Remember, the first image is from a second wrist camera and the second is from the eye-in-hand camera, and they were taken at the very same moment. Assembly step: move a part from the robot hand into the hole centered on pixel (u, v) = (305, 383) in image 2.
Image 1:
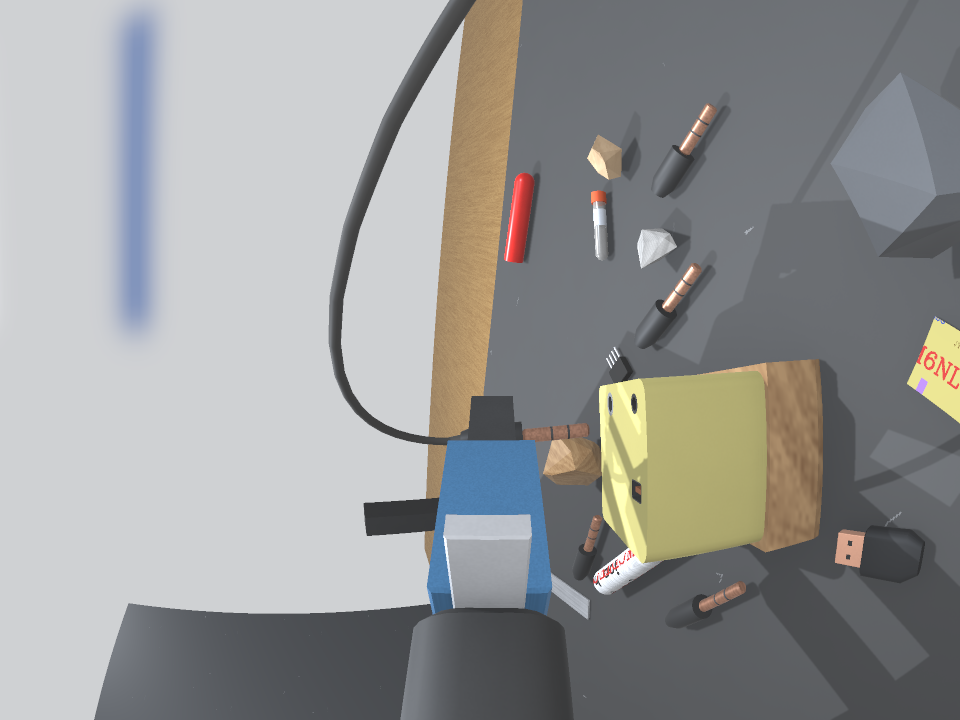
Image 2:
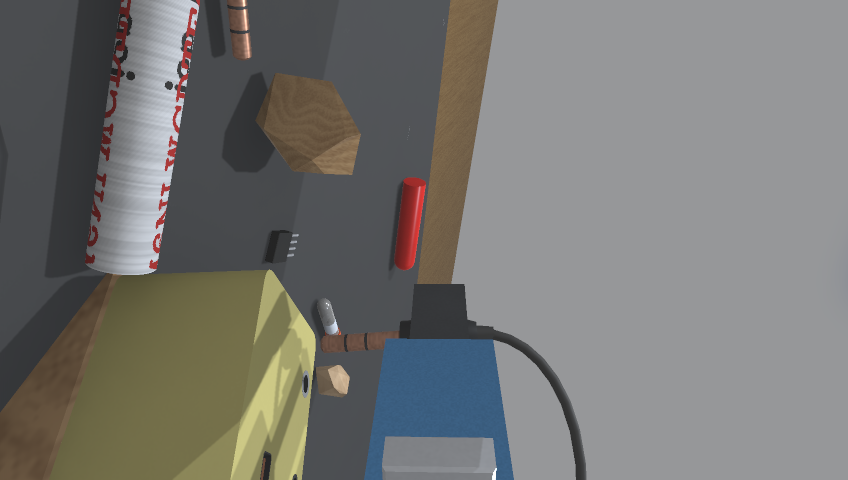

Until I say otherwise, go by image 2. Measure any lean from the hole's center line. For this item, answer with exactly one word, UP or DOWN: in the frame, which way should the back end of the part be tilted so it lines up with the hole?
DOWN
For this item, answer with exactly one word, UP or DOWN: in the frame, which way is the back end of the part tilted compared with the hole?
UP
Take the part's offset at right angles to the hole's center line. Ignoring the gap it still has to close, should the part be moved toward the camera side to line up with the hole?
No
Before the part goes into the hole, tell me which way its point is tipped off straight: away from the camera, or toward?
Away
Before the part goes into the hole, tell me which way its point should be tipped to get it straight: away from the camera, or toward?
Toward
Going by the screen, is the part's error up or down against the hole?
The error is up on the screen.
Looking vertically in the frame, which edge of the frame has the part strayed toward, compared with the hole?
The top edge
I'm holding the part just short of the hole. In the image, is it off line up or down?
up
